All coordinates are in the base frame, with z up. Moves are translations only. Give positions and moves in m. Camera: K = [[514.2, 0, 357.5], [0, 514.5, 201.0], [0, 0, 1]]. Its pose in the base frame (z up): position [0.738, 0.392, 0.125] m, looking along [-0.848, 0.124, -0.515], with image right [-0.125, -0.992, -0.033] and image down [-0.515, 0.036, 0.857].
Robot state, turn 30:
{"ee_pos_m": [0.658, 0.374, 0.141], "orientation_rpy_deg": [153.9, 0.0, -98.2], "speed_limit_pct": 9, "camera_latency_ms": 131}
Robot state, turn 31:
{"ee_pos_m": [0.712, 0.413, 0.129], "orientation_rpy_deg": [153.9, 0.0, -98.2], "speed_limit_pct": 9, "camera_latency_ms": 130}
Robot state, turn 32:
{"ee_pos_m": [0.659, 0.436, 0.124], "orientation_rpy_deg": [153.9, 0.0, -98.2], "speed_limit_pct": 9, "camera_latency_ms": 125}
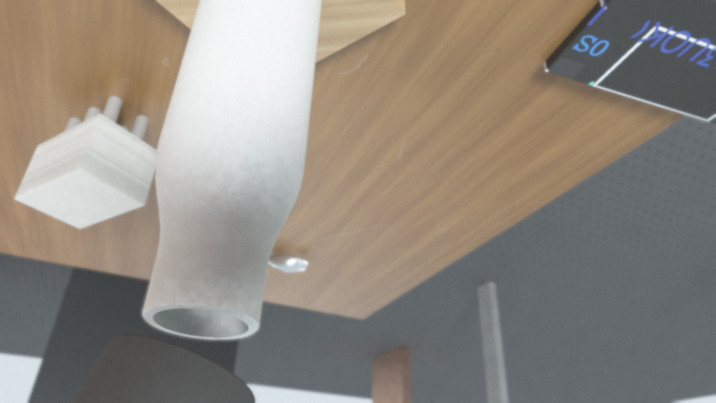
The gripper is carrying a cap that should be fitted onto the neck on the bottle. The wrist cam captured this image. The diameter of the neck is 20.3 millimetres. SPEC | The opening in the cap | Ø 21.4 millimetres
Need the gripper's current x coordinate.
0.659 m
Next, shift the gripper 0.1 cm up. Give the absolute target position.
[0.659, 0.436, 0.125]
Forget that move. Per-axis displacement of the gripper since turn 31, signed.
[-0.053, 0.023, -0.005]
